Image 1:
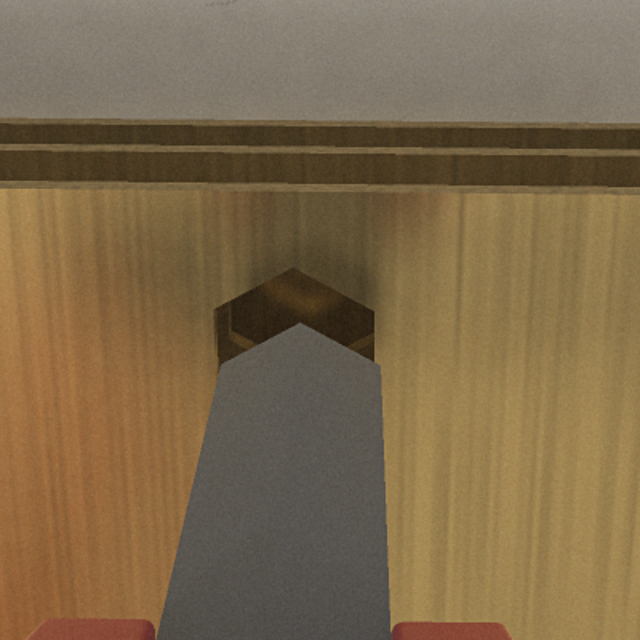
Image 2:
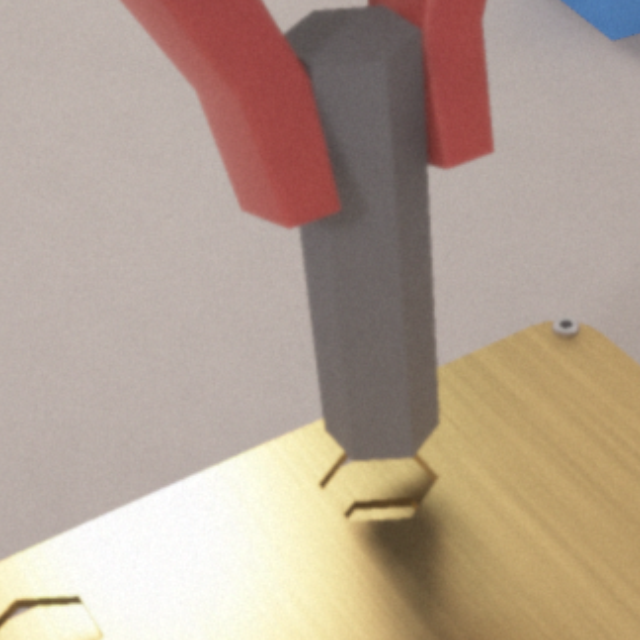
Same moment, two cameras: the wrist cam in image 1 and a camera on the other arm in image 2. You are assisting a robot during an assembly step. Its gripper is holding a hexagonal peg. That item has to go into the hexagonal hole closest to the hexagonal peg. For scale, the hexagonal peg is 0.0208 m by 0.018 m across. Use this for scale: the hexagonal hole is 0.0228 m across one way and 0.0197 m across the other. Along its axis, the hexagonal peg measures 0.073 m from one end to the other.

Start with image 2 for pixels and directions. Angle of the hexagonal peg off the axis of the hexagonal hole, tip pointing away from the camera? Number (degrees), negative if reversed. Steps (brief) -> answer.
Tip at x=382, y=426
50 mm back along its center line: x=360, y=178
If it were straight, that would be at x=361, y=184
The difference has a component of 5.8 px away from the camera
At about 3.56 px/mm, that's 5.8 / 3.56 = 1.6 mm
Its tail end leans asin(1.6 / 50) = 2° that way, so its tip points toward the camera
Answer: -2
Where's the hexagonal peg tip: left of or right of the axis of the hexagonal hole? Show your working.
Tip at x=382, y=426, hexagonal hole at x=378, y=480
Gap along the axis ≈ 12.9 mm
Pushed straight in, it lands at x=386, y=478
Its miss has a component of 8.4 px right
Scale that way ≈ 5.37 px/mm
Offset = 8.4 / 5.37 = 1.6 mm
Answer: Right
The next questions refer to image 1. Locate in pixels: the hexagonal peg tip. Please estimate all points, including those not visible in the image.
x=301, y=406
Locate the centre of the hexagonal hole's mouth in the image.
x=294, y=352
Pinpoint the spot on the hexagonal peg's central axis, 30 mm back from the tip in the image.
x=286, y=561
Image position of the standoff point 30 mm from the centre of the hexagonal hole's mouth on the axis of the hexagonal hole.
x=275, y=488
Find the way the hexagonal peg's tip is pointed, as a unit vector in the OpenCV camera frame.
[0.01, -0.30, 0.95]
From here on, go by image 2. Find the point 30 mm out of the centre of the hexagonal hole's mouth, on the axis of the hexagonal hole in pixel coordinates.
x=366, y=354
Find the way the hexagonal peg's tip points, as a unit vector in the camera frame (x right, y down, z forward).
[0.07, 0.71, 0.70]
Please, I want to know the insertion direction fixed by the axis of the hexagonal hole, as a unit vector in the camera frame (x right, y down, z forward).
[0.07, 0.69, 0.72]
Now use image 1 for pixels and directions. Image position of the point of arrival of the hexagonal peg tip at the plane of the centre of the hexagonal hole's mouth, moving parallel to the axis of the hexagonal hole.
x=307, y=354
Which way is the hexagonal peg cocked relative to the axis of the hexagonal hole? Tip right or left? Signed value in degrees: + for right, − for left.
-1
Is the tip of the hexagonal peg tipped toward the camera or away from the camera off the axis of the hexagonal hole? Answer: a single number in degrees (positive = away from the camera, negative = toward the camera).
2
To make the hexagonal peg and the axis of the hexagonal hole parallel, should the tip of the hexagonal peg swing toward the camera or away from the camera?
Toward
